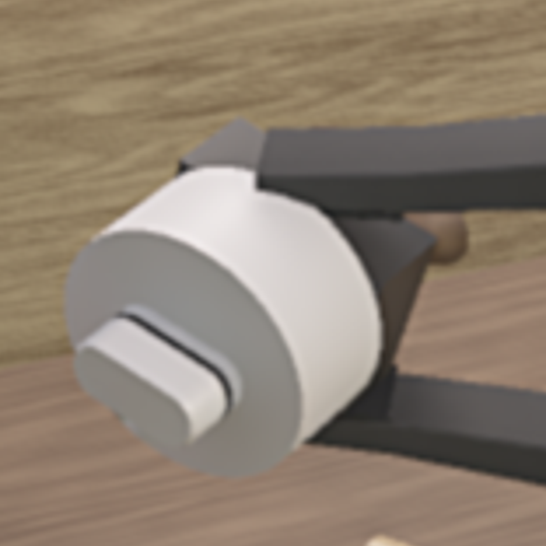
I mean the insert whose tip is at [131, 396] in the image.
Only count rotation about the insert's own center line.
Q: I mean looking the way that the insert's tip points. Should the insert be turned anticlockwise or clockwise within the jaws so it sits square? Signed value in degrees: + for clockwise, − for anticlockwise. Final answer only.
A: 15
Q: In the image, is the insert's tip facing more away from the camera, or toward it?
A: toward
